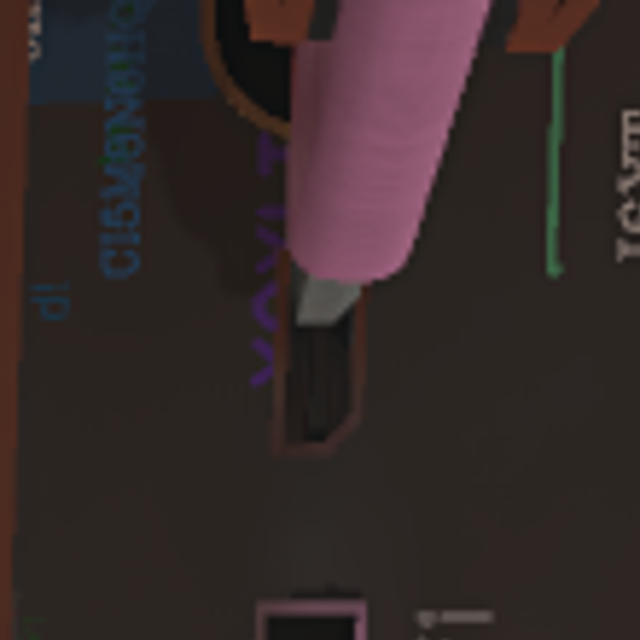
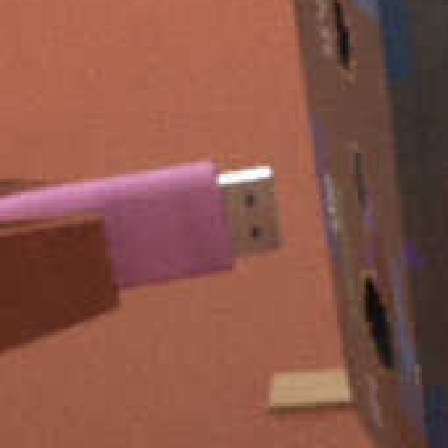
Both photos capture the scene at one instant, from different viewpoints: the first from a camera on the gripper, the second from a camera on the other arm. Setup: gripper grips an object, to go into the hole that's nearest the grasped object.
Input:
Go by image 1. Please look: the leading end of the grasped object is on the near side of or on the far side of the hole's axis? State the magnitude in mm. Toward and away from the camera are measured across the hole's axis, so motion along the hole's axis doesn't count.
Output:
0 mm
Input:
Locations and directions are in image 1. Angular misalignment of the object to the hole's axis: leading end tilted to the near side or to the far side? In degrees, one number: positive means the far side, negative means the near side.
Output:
0
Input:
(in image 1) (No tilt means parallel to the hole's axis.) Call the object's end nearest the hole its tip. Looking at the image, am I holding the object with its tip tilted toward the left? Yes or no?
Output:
Yes
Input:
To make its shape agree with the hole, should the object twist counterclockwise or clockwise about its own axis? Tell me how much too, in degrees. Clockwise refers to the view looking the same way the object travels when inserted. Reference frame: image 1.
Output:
0 degrees
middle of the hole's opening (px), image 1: [320, 351]
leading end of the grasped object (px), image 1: [330, 228]
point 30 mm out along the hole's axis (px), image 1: [342, 95]
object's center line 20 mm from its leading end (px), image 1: [380, 37]
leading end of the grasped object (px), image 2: [275, 207]
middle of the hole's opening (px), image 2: [360, 188]
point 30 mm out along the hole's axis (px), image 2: [195, 225]
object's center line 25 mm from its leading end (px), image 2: [132, 232]
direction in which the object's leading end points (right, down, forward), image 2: [0.97, -0.20, 0.13]
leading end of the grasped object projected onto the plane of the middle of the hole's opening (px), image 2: [360, 188]
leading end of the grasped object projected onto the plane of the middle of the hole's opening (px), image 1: [320, 351]
